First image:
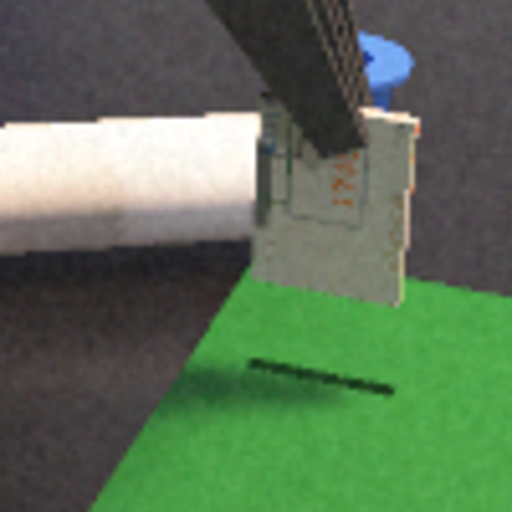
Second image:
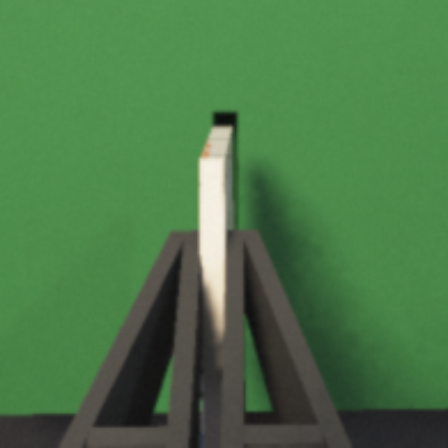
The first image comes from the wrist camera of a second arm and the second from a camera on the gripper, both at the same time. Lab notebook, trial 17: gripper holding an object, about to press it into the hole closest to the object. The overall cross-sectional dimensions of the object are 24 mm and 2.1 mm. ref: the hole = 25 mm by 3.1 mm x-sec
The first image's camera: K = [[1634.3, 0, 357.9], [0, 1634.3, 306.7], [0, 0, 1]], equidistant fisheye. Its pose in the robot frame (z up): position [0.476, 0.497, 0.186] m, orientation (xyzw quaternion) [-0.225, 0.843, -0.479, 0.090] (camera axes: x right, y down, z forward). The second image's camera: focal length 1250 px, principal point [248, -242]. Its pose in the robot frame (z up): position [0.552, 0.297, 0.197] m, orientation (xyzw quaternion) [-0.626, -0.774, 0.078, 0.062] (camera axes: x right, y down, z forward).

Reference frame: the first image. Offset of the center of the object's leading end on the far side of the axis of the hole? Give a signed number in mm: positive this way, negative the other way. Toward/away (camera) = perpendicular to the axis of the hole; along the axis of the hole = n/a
0.0
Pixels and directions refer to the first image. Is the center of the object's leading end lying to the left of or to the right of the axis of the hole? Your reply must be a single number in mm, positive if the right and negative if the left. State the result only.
0.0
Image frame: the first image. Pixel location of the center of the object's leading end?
[325, 290]
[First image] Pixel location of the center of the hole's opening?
[320, 376]
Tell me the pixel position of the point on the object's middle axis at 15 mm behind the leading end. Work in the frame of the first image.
[331, 207]
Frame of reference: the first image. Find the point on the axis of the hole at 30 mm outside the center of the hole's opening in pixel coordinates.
[330, 215]
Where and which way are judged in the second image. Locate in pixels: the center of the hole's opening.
[226, 217]
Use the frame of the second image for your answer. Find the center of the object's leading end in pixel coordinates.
[223, 240]
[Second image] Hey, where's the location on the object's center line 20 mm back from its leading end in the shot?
[217, 279]
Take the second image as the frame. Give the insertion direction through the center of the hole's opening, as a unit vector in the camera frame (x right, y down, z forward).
[0.00, 0.20, 0.98]
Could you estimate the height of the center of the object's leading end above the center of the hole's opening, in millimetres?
16.4
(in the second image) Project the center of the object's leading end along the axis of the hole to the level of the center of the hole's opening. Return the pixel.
[226, 216]
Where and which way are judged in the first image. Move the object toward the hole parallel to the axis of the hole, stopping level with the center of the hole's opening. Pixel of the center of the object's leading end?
[320, 376]
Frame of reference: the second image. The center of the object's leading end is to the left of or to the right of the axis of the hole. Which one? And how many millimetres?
0.0 mm
